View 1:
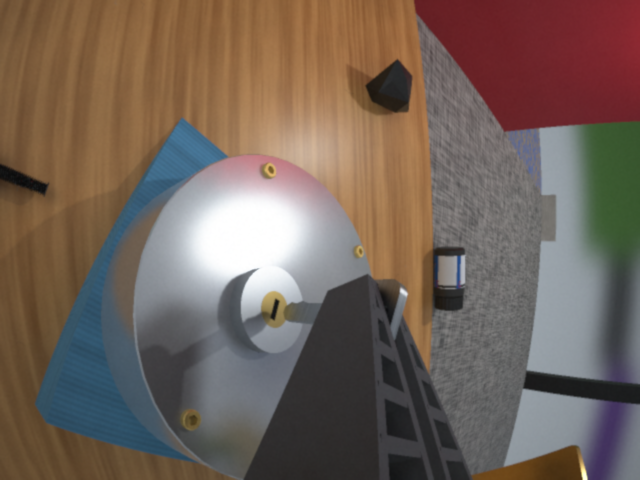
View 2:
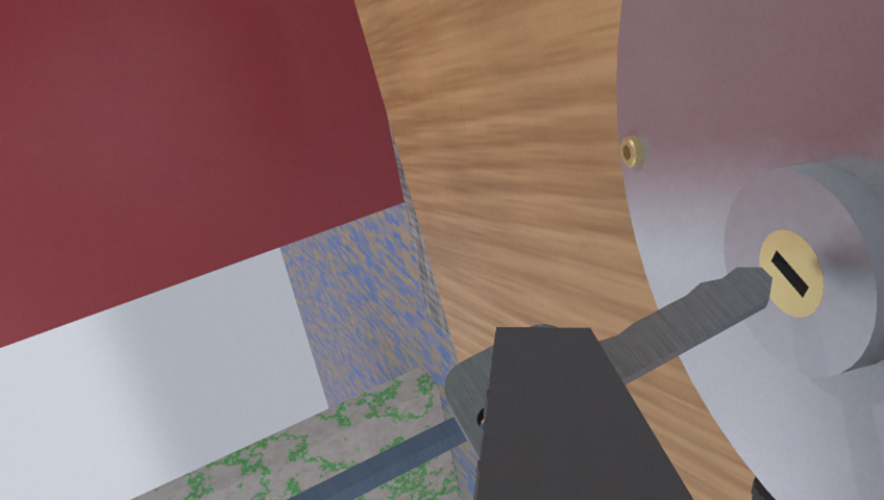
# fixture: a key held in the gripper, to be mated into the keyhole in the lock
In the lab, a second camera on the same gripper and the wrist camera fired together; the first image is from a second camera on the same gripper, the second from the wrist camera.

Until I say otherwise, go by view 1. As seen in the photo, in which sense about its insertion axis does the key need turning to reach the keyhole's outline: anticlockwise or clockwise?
anticlockwise
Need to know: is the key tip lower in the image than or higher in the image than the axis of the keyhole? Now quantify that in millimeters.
lower, 1 mm
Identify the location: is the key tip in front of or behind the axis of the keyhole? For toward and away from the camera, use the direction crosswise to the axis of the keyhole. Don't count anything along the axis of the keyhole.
behind
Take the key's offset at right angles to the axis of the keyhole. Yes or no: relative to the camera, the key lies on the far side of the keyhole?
Yes
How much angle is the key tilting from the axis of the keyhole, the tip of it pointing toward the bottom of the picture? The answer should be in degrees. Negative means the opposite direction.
-4
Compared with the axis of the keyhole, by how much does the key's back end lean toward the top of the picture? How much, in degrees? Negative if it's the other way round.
-4
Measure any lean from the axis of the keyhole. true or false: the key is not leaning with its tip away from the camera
false
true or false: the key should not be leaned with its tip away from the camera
true
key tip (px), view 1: (286, 310)
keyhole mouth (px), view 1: (274, 309)
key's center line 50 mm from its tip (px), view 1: (396, 315)
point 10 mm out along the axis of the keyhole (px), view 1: (295, 308)
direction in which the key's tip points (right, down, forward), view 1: [-0.62, 0.12, 0.77]
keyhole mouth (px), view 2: (789, 273)
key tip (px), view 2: (765, 276)
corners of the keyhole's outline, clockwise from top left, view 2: (776, 249), (809, 287), (803, 298), (771, 260)
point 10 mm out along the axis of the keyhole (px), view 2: (732, 287)
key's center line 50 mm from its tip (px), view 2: (469, 436)
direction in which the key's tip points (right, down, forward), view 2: [0.88, -0.42, 0.19]
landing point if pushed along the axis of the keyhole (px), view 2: (793, 269)
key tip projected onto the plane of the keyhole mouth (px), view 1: (276, 311)
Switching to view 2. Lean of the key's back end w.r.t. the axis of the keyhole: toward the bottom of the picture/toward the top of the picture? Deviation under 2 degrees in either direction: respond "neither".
down
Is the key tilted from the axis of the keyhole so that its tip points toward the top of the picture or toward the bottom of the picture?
up
